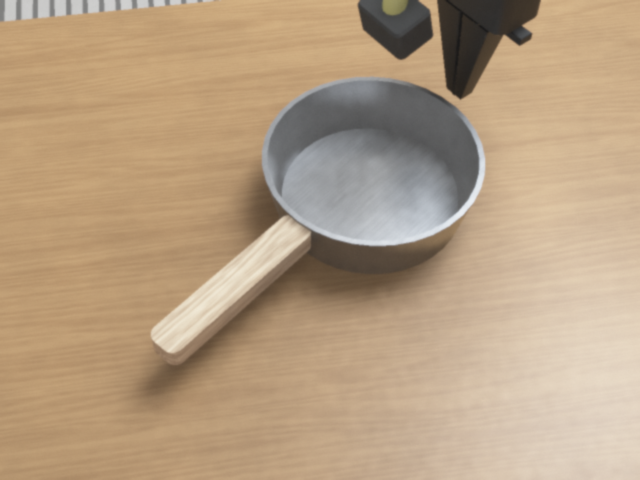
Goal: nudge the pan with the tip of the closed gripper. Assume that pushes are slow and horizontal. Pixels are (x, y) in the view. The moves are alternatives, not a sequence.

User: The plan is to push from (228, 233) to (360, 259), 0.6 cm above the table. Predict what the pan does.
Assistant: It slides, and turns counterclockwise by about 35° (seen from above).

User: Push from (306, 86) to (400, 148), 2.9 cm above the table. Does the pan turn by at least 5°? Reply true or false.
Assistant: true

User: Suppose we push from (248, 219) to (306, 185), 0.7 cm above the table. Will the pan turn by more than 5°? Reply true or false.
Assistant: true
